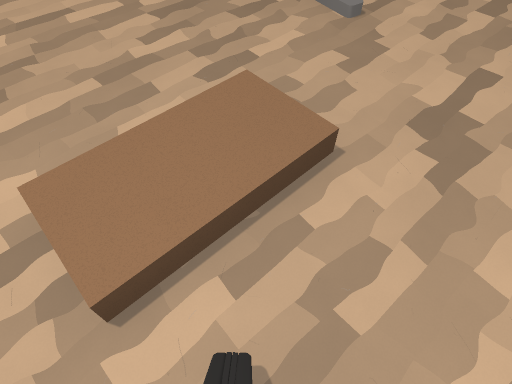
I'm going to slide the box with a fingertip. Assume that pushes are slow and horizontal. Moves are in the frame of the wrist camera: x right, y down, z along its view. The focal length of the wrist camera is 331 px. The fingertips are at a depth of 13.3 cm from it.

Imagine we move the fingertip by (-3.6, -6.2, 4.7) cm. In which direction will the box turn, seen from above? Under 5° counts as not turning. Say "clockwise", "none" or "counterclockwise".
clockwise

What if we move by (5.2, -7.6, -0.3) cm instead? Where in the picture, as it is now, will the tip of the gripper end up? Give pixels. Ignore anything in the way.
(364, 167)

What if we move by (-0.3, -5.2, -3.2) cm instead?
(214, 238)

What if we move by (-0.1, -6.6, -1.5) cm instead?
(226, 192)

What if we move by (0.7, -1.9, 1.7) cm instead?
(251, 295)
